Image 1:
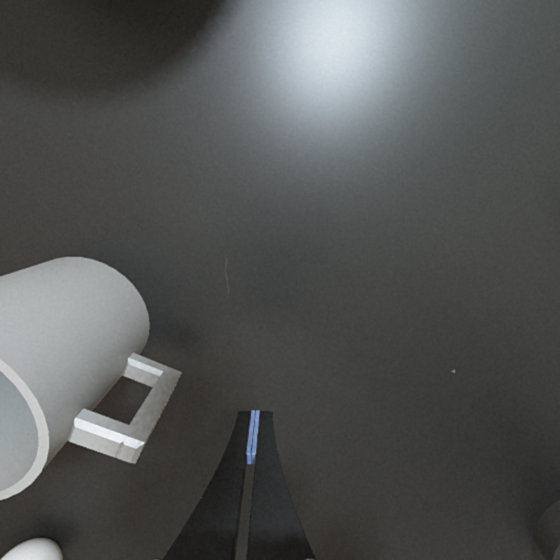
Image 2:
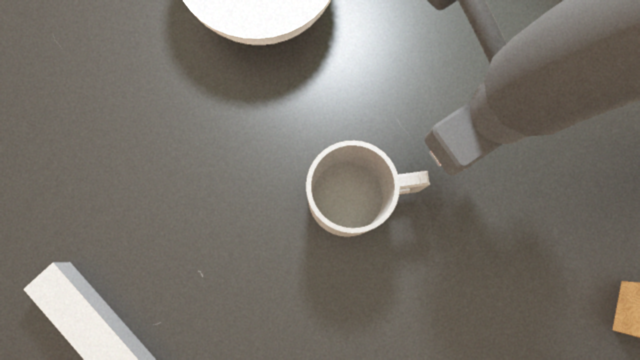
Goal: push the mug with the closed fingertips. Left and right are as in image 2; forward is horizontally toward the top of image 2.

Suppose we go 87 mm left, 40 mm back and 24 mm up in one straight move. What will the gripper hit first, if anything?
The mug
